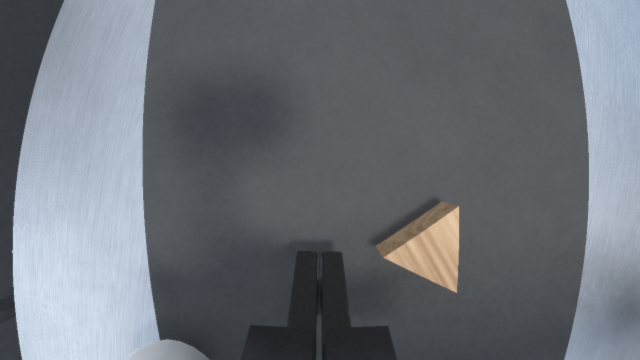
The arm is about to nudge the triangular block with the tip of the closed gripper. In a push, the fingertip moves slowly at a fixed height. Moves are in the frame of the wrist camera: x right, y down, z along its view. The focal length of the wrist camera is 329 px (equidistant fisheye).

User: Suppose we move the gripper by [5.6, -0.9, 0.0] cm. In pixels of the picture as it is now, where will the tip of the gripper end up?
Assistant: [428, 248]

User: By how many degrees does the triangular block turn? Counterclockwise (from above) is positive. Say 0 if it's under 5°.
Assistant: -18
